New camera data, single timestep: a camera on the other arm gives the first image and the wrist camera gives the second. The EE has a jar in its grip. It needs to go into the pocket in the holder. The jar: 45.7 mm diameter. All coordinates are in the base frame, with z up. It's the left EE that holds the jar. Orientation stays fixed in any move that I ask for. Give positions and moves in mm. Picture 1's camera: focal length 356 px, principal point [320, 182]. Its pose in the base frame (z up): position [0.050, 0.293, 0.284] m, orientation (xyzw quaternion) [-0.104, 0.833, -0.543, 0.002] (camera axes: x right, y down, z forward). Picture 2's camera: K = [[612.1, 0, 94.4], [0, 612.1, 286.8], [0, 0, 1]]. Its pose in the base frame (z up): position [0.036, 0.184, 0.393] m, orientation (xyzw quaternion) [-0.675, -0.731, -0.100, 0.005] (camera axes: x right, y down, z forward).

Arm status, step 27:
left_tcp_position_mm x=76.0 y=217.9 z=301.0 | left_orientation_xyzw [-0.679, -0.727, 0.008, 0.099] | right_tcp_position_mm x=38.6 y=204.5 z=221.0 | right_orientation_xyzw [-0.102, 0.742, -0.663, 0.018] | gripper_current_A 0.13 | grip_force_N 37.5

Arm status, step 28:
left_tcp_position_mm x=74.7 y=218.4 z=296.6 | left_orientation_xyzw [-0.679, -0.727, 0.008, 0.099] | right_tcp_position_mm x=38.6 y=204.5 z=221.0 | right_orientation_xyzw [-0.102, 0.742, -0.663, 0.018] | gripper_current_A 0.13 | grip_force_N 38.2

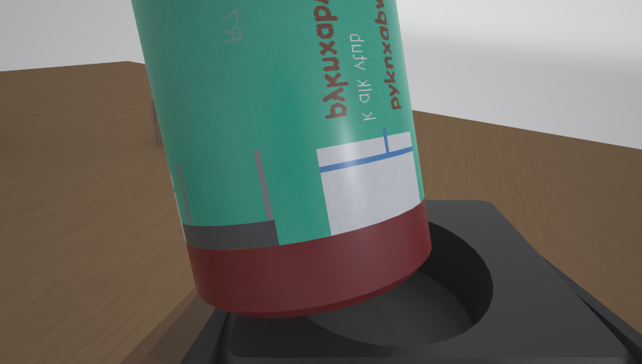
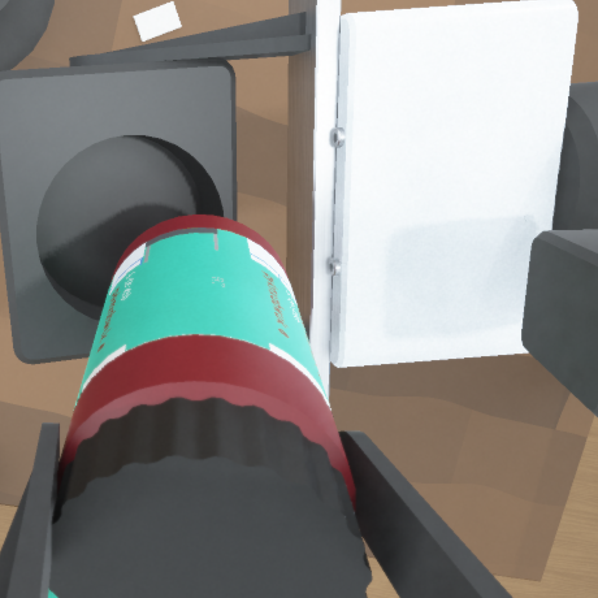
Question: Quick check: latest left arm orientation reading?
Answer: [-0.679, -0.727, 0.008, 0.099]
